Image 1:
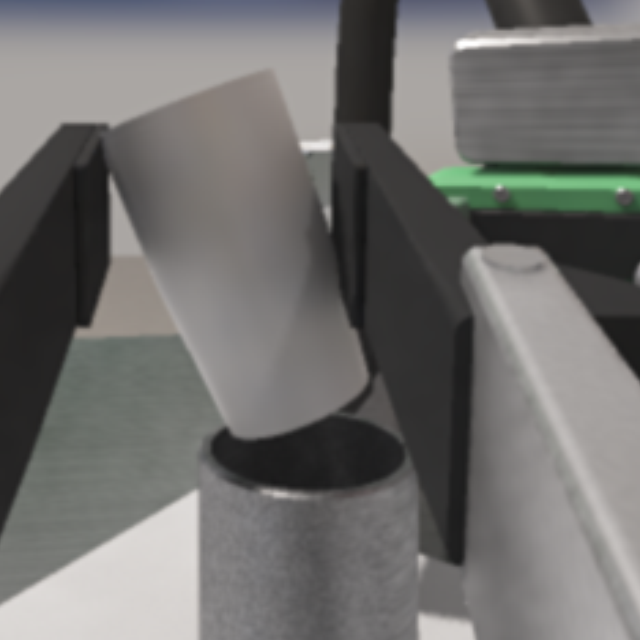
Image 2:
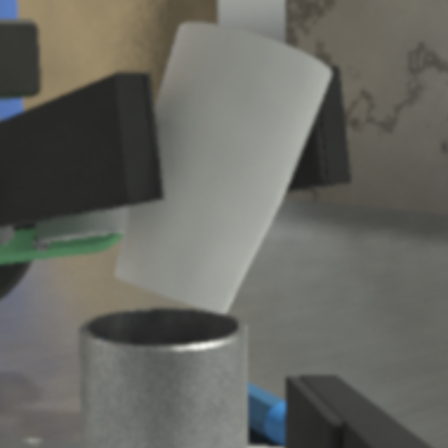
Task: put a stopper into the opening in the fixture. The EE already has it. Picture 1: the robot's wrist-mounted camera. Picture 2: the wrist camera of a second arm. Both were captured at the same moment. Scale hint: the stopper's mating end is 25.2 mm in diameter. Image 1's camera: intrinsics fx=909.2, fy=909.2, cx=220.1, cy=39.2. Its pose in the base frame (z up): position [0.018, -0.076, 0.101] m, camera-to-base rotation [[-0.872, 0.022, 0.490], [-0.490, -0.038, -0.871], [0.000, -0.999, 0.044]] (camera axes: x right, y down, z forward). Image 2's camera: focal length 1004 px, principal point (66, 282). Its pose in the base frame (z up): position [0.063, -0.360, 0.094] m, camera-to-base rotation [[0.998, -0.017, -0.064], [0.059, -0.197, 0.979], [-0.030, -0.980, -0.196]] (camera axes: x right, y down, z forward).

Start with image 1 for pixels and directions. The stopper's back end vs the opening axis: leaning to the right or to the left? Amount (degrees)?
left, 21°

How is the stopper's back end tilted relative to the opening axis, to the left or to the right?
left
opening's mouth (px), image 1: (307, 446)
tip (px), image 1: (298, 401)
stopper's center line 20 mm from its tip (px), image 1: (245, 261)
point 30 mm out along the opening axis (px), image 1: (306, 221)
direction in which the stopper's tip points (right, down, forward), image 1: [0.36, 0.93, -0.10]
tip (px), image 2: (169, 294)
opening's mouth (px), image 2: (162, 326)
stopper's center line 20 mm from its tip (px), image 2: (208, 183)
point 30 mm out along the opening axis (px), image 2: (160, 151)
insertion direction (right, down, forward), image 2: [0.03, 0.98, 0.20]
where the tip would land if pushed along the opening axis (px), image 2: (169, 326)
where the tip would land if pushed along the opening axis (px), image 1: (299, 444)
